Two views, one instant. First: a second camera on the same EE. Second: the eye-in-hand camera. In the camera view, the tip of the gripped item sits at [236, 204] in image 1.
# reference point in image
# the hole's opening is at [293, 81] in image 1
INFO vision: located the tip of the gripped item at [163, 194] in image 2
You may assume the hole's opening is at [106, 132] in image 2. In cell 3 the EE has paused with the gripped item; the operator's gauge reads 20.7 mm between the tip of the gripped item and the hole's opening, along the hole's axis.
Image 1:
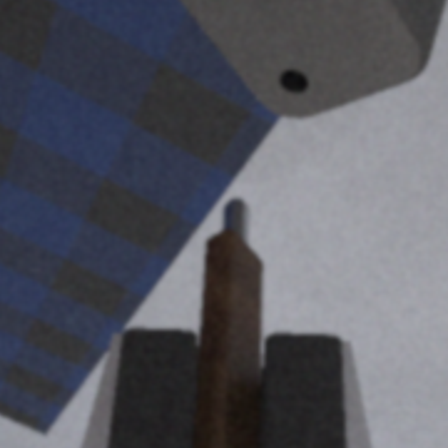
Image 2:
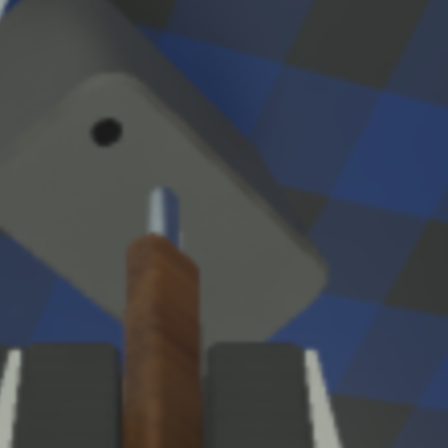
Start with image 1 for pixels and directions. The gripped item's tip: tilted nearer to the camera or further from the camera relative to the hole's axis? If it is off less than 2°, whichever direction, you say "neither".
Further

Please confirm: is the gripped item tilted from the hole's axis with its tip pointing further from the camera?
Yes

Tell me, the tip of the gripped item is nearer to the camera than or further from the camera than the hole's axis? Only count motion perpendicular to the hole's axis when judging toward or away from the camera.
Further

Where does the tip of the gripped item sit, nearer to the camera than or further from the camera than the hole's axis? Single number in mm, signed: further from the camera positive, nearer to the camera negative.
3.9

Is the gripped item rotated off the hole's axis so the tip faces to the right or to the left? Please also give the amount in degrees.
Left, 12°

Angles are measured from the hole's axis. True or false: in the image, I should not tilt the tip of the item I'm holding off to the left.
True

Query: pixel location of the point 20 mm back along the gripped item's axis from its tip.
[232, 307]

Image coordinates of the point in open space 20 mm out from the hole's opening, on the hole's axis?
[255, 188]

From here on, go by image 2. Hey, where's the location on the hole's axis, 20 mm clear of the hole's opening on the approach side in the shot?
[142, 218]

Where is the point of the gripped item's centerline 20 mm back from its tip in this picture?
[163, 333]

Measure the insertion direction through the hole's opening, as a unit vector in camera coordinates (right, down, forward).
[-0.25, -0.44, 0.86]

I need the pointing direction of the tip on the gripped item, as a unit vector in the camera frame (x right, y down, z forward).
[0.00, -0.63, 0.78]

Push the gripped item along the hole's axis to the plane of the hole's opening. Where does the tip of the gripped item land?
[124, 107]

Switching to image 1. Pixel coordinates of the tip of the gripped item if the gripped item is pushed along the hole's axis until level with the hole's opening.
[276, 96]

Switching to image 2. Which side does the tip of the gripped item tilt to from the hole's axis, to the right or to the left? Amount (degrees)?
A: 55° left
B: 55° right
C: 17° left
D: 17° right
D

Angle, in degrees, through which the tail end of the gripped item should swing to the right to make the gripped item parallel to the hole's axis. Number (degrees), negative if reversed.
17
